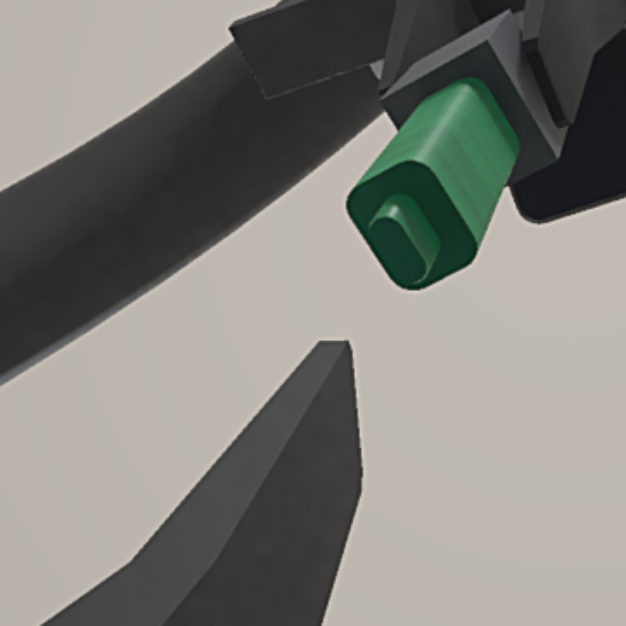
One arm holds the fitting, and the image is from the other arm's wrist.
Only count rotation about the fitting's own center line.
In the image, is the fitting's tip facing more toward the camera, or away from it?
Toward

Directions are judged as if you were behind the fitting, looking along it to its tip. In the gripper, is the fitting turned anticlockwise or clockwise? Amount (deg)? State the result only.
Clockwise, 10°

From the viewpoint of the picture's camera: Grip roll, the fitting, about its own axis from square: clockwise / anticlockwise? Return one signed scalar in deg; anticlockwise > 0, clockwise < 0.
10

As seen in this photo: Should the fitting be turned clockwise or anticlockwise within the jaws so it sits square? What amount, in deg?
Clockwise, 10°

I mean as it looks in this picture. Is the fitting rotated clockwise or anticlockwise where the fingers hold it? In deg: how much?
Anticlockwise, 10°
